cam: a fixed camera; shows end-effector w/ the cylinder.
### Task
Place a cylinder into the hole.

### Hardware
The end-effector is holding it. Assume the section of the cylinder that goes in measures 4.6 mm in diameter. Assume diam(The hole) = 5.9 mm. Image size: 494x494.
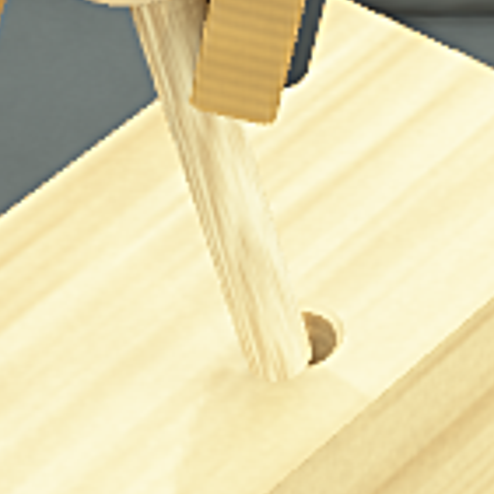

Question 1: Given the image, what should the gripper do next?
Swing the cylinder's back end 9° to the right and 8° away from the viewer, pivoting on its bottom. Shift the cylinder 0.001 m to the right and 0.004 m away from the viewer. Then slide it straight in.
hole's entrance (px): [294, 333]
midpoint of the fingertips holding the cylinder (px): [108, 5]
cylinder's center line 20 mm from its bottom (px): [219, 166]
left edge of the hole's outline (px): [252, 336]
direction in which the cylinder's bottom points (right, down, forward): [0.19, 0.57, 0.80]
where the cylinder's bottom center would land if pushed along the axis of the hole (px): [280, 372]
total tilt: 12°
